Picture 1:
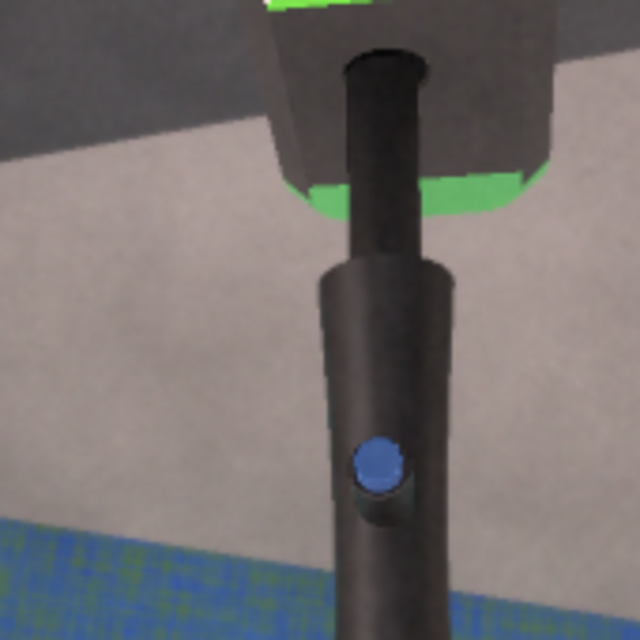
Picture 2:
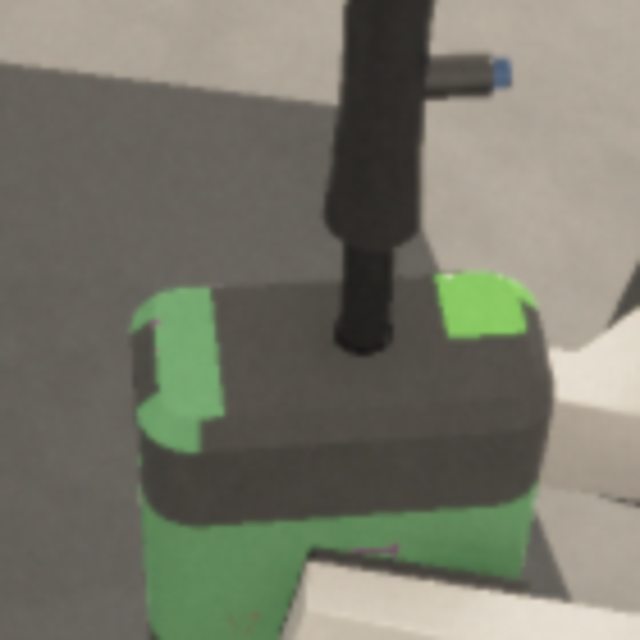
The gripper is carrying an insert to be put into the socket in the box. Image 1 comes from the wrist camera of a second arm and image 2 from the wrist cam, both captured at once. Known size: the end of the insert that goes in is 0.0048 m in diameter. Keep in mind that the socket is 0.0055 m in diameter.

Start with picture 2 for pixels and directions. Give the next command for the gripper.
It's lined up and straight, so push it straight in.
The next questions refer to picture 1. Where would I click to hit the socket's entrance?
(386, 74)
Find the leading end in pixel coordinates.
(381, 75)
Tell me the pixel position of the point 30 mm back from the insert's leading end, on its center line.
(390, 503)
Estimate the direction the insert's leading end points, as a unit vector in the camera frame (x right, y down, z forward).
[0.00, -0.97, 0.23]
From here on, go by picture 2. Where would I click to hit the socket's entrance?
(362, 332)
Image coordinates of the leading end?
(363, 329)
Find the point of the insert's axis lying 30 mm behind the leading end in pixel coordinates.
(382, 87)
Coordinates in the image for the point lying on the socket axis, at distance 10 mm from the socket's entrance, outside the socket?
(368, 259)
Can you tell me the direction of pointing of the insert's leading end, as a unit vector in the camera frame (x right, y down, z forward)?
[-0.05, 0.61, 0.79]
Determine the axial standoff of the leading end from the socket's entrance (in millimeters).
0 mm
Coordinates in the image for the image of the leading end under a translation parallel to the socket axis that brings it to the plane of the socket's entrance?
(363, 330)
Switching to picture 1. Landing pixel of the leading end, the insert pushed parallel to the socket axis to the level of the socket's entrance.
(381, 73)
